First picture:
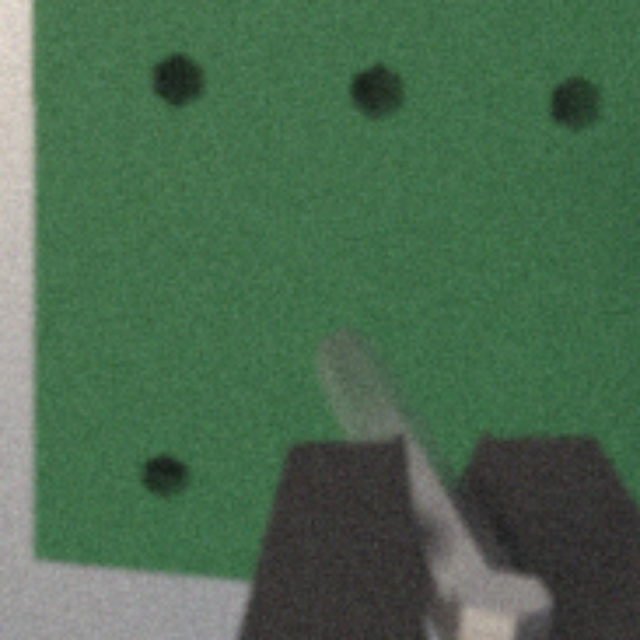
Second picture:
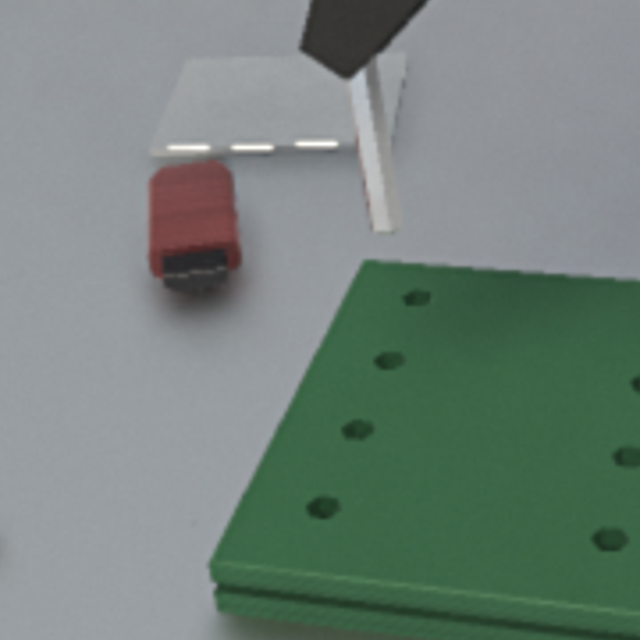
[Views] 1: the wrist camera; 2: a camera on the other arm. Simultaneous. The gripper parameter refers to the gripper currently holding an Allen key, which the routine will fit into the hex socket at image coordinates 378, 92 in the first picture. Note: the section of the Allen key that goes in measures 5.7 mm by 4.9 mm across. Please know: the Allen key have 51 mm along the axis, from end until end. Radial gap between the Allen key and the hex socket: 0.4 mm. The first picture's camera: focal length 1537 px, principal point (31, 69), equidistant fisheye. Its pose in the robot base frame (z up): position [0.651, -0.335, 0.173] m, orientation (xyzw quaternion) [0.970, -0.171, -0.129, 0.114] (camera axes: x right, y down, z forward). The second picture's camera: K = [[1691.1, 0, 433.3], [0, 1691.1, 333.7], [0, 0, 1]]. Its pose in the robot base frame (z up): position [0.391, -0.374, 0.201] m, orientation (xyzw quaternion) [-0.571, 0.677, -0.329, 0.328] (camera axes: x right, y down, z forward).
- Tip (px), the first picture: (345, 356)
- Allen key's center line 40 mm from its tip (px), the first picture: (460, 572)
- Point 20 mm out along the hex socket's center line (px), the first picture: (378, 150)
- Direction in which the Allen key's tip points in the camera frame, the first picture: [0.02, -0.15, 0.99]
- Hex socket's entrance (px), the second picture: (358, 429)
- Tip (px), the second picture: (387, 229)
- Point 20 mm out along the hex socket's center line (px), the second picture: (347, 340)
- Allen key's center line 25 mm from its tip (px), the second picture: (363, 83)
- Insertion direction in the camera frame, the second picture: [0.07, 0.82, 0.57]
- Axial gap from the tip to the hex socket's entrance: 44.9 mm
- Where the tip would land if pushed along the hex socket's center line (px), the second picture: (408, 442)
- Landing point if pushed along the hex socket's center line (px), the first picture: (353, 178)
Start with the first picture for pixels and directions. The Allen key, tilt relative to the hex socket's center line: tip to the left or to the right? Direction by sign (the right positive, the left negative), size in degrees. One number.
-11
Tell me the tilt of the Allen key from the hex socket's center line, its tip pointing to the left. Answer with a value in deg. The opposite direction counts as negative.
11
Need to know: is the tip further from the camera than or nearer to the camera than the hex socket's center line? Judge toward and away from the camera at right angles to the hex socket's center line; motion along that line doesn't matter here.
Further
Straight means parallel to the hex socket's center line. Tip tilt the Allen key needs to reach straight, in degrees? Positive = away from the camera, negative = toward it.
-7°
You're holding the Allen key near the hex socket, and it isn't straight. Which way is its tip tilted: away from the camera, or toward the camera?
away
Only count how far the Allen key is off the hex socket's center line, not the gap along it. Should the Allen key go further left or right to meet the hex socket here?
right
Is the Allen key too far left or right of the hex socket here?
left
